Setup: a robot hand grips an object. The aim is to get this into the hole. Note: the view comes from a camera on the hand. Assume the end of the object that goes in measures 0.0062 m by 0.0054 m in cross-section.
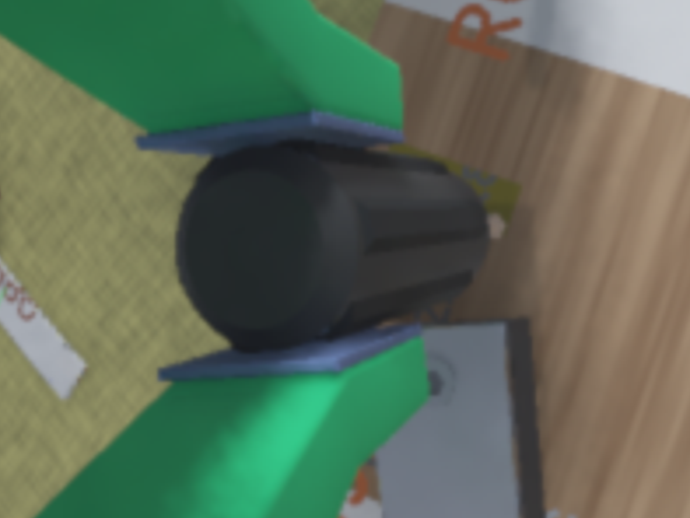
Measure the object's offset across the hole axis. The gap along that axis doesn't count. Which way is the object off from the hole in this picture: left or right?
right

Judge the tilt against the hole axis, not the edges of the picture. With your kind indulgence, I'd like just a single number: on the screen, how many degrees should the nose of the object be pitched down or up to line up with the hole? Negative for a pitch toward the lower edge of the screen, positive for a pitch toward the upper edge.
-4.4°

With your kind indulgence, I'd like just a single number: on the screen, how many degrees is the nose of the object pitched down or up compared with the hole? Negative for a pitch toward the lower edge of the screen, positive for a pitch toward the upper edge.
+4.4°

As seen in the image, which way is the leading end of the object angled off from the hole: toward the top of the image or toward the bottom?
top

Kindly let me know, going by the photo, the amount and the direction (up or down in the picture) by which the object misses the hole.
Up, 37 mm

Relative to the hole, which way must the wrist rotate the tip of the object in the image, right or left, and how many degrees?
Left, 4.0 degrees

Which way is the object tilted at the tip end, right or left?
Right

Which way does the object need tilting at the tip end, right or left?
Left
